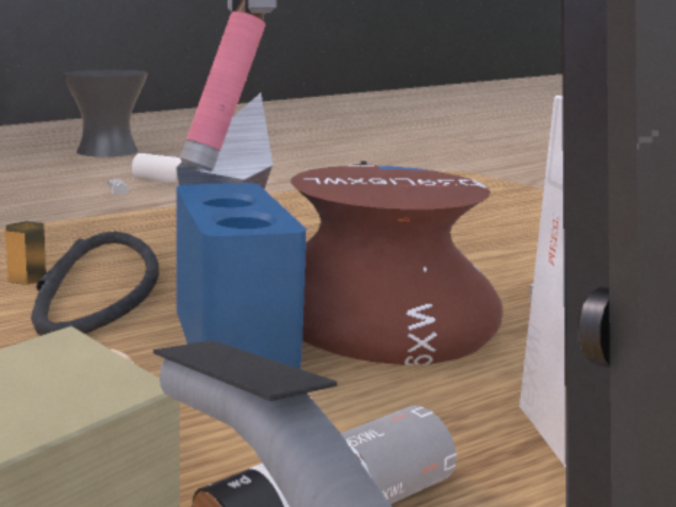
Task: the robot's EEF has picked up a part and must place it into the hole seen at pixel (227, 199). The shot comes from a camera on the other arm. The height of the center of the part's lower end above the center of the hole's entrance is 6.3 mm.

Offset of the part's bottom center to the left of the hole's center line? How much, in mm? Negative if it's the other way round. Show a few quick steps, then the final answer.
Bottom at (195, 166), hole at (227, 199)
Gap along the axis ≈ 6.3 mm
Pushed straight in, it lands at (195, 181)
Its miss has a component of 32.1 px left
Scale that way ≈ 2.65 px/mm
Offset = 32.1 / 2.65 = 12.1 mm
=> 12.1
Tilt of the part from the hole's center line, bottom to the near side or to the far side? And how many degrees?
15 degrees to the near side
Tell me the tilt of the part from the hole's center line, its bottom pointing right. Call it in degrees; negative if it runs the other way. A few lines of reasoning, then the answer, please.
Bottom at (195, 166)
50 mm back along its center line: (237, 48)
If it were straight, that would be at (196, 38)
The difference has a component of 42.0 px right
At about 2.57 px/mm, that's 42.0 / 2.57 = 16.3 mm
Its upper end leans asin(16.3 / 50) = 19° that way, so its bottom points left
=> -19
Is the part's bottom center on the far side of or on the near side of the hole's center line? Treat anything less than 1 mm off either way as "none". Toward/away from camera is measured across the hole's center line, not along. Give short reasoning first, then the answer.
Bottom at (195, 166), hole at (227, 199)
Gap along the axis ≈ 6.3 mm
Pushed straight in, it lands at (195, 181)
Its miss has a component of 17.8 px to the far side
Scale that way ≈ 0.63 px/mm
Offset = 17.8 / 0.63 = 28.3 mm
=> far side
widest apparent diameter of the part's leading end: 31 px
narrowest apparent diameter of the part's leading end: 2 px
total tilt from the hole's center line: 24 degrees
